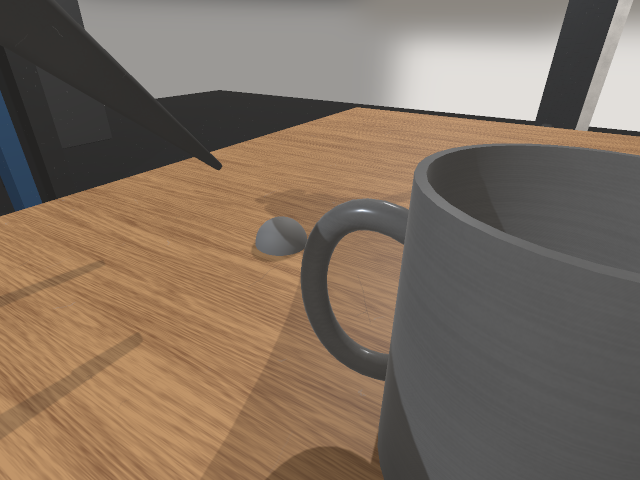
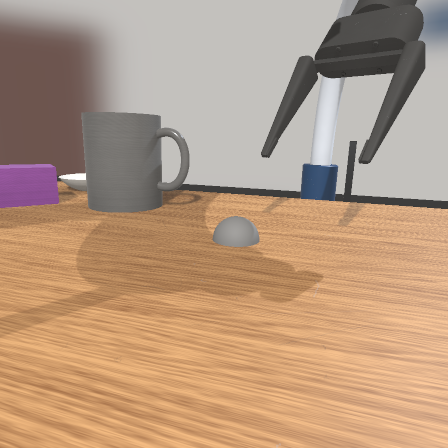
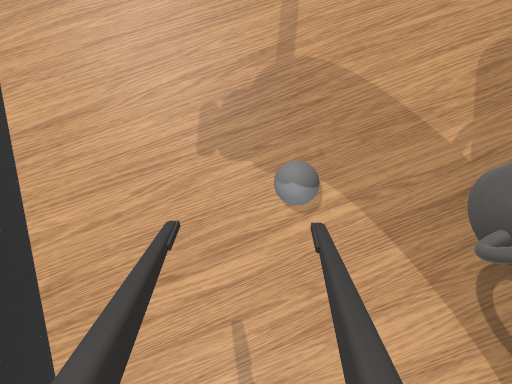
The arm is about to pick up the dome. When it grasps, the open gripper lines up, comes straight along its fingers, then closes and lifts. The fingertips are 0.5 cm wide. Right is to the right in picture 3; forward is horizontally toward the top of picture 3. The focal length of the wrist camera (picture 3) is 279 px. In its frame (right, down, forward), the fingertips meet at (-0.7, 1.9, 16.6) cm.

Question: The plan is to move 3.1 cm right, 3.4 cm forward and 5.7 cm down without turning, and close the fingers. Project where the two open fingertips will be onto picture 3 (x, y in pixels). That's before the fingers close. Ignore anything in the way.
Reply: (240, 189) and (335, 190)

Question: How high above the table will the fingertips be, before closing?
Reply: 1.0 cm

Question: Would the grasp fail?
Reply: Yes.
